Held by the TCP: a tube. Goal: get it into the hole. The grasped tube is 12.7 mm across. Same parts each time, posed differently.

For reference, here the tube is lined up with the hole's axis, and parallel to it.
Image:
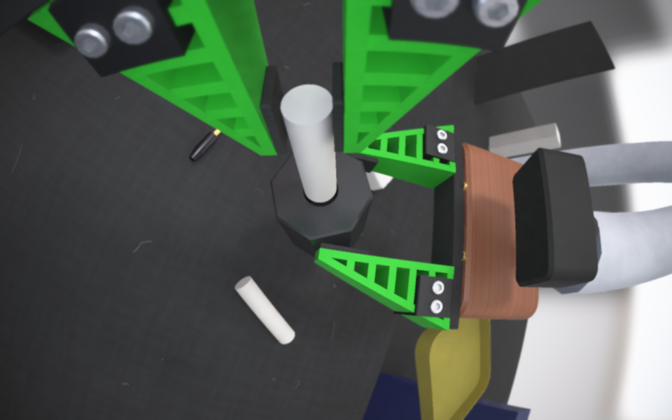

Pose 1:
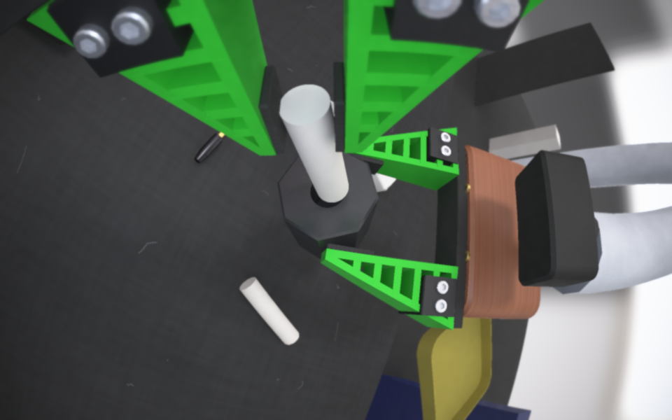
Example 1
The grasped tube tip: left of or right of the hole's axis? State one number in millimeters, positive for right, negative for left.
+2.2
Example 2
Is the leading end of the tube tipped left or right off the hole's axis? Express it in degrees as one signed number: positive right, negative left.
+6
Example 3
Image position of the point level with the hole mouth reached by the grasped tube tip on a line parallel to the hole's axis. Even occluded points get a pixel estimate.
[333, 192]
